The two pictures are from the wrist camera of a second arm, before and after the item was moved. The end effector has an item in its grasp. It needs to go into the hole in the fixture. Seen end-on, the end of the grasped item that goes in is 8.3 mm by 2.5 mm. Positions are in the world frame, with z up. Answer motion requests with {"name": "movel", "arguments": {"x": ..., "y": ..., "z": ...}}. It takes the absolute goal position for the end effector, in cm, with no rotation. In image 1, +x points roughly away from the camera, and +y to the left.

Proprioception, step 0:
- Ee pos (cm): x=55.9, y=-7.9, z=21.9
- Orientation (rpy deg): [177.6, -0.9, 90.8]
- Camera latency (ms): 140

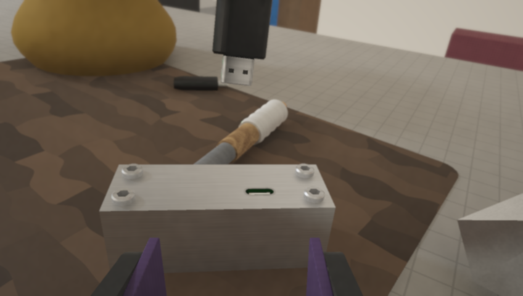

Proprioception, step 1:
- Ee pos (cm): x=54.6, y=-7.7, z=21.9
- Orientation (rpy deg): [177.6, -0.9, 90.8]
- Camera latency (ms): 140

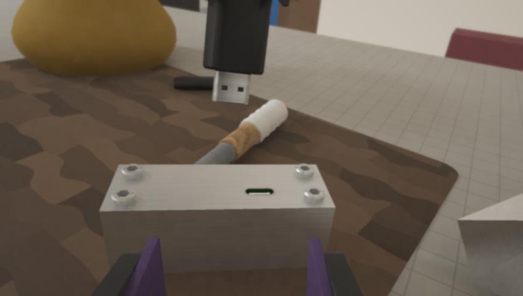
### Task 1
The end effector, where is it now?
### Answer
x=54.6, y=-7.7, z=21.9
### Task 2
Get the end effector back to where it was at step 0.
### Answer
{"name": "movel", "arguments": {"x": 55.9, "y": -7.9, "z": 21.9}}
